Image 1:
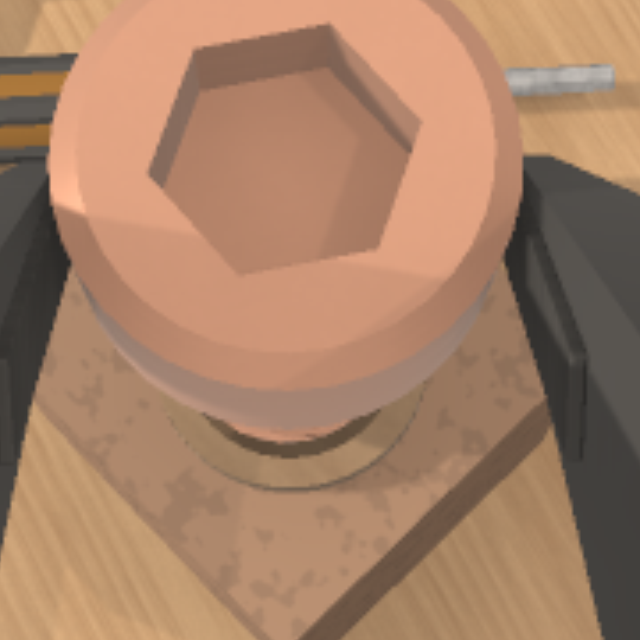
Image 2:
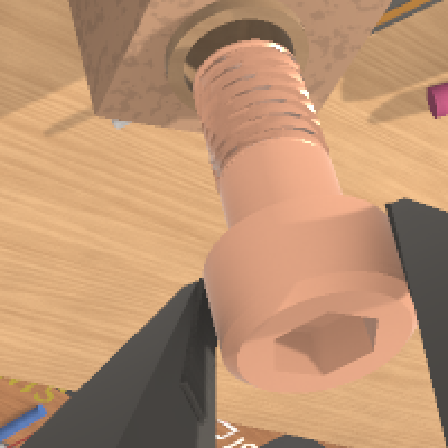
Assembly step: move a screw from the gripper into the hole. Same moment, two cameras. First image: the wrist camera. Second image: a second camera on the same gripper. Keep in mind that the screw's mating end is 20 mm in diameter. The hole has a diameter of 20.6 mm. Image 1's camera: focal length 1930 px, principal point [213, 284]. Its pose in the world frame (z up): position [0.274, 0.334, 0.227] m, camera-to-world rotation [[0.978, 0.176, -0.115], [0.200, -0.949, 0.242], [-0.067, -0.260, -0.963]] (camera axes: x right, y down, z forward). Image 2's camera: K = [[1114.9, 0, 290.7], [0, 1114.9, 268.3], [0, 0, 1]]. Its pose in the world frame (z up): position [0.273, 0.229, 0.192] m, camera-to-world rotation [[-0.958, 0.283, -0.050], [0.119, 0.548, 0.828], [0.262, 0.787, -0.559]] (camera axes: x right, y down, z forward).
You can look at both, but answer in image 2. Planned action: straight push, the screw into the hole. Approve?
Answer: Yes. It's lined up and straight, so slide it straight in.
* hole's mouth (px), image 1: [290, 351]
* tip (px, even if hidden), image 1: [287, 341]
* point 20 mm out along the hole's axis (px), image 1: [283, 297]
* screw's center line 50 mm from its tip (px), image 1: [285, 181]
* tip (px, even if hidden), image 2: [245, 78]
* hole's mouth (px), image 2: [239, 63]
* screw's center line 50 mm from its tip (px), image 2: [313, 306]
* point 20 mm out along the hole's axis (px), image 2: [267, 144]
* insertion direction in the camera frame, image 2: [-0.26, -0.79, 0.56]
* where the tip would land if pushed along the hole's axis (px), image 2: [240, 63]
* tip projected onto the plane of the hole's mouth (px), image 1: [288, 351]
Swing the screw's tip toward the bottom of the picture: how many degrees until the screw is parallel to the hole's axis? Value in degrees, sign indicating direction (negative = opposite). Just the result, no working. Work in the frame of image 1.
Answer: 1
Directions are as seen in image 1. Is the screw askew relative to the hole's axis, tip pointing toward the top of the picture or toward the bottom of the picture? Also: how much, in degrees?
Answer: up, 1°
